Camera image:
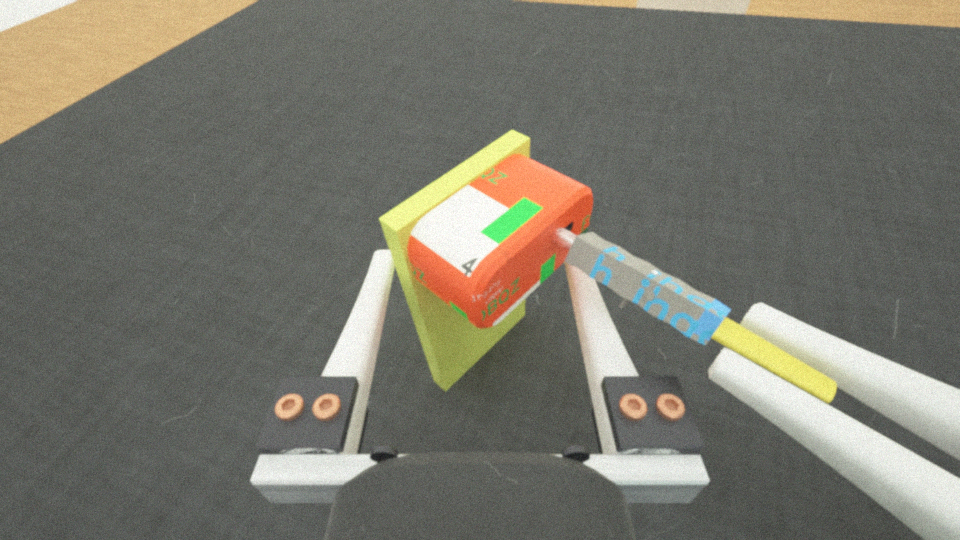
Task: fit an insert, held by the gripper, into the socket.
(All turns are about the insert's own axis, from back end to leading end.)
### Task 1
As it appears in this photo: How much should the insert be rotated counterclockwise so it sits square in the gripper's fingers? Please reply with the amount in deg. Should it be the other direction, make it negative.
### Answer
31.0
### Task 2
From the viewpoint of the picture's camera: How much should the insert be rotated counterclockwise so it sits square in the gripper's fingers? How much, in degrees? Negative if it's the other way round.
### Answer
31.0
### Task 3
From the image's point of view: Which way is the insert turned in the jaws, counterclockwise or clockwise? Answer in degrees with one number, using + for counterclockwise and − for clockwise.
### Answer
-31.0
